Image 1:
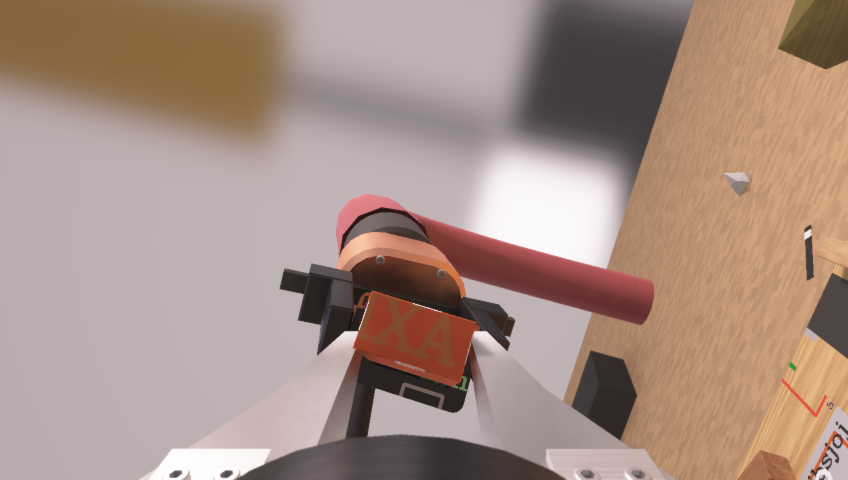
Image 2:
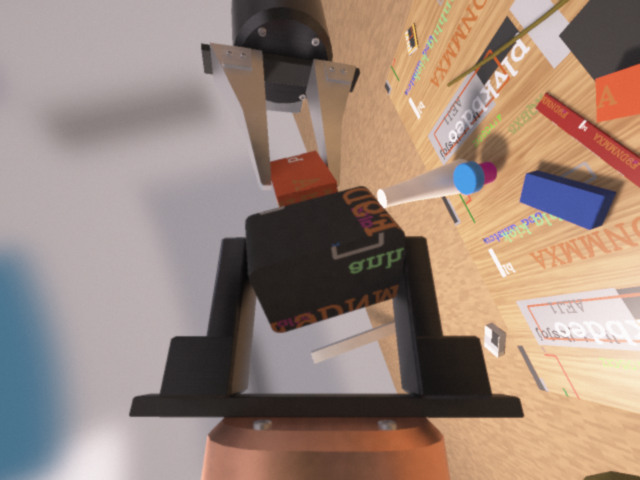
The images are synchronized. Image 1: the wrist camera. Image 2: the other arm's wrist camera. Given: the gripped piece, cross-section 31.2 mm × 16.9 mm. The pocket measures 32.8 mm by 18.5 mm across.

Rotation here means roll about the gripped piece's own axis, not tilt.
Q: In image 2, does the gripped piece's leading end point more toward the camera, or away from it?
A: toward

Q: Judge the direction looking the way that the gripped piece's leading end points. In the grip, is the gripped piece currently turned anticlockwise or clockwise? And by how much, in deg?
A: clockwise, 17°
